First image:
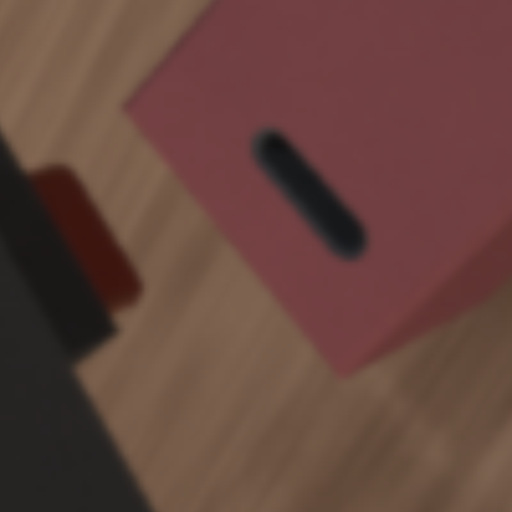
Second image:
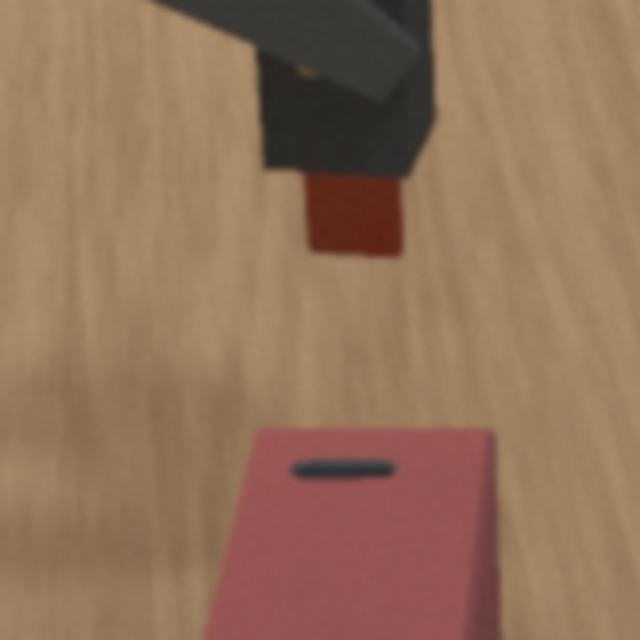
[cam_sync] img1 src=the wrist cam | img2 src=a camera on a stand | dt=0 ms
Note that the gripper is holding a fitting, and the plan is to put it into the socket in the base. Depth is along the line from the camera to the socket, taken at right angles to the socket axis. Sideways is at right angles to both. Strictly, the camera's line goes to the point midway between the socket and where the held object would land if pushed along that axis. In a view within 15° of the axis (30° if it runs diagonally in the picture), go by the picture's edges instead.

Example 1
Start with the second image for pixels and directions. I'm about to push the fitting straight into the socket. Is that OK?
No. Turn the fitting 7° counterclockwise, as seen from its back end. Shift the fitting 3 mm left. Then guide it straight in.
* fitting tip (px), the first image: (96, 232)
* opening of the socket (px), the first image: (307, 192)
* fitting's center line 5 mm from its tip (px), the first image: (57, 245)
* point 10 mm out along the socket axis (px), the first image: (250, 213)
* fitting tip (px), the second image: (356, 251)
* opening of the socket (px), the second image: (344, 469)
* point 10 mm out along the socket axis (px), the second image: (340, 397)
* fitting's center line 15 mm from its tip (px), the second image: (350, 135)
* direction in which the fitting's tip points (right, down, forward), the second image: [-0.01, 0.92, 0.39]
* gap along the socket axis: 30 mm
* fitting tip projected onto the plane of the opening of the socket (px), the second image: (366, 468)
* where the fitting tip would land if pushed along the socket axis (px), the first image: (284, 168)
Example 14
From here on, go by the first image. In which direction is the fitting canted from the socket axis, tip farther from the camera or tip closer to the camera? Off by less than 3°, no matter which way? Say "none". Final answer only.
none
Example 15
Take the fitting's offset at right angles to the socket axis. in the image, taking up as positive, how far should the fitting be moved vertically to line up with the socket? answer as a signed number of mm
-2 mm
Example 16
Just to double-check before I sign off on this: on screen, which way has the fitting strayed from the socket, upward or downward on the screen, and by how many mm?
Upward, 2 mm
